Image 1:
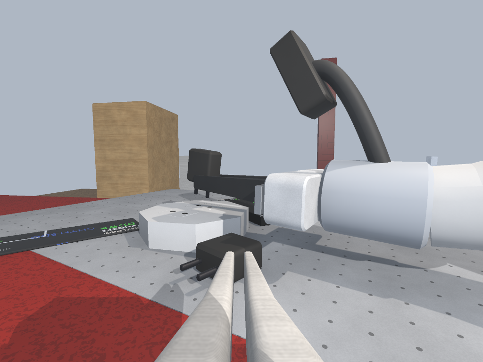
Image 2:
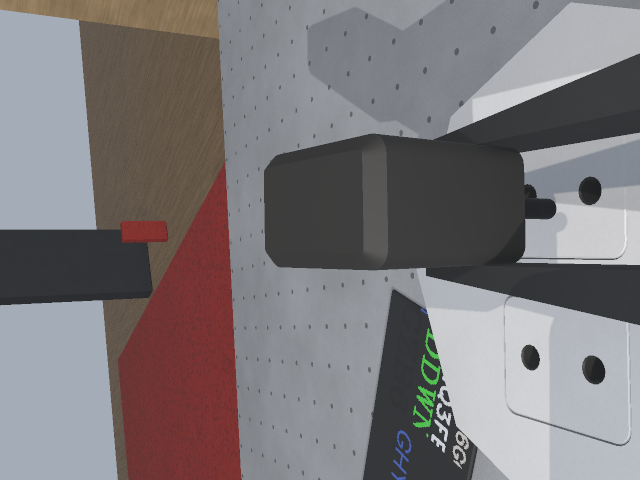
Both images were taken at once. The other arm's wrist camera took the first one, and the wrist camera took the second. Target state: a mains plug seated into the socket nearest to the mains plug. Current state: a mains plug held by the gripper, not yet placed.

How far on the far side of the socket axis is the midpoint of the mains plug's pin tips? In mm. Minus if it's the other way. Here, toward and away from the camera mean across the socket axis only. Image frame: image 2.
0
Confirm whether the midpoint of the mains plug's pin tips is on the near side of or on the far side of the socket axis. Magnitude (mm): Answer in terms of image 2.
0 mm
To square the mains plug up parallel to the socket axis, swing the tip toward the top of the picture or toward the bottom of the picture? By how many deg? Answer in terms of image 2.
0.5° up
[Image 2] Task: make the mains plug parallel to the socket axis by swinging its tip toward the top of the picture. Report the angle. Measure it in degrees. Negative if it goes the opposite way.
0.5
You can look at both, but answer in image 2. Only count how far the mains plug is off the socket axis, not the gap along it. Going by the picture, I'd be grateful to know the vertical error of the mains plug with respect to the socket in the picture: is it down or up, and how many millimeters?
Down, 4 mm
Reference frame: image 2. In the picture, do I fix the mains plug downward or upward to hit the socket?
Fix it upward in the picture.
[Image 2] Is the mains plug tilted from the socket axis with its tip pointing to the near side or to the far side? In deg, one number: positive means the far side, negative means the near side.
8.4
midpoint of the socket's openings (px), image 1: [204, 206]
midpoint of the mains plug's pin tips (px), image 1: [201, 195]
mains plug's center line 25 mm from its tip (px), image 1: [203, 175]
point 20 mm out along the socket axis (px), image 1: [203, 190]
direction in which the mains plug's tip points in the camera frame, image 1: [-0.12, 0.98, 0.17]
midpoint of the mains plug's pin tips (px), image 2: [512, 211]
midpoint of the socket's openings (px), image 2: [556, 194]
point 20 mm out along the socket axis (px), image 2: [490, 192]
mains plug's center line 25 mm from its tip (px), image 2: [432, 209]
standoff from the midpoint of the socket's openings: 14 mm
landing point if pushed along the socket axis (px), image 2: [556, 211]
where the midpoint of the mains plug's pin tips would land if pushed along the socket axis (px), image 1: [201, 206]
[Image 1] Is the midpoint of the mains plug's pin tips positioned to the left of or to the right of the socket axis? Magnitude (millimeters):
3 mm left
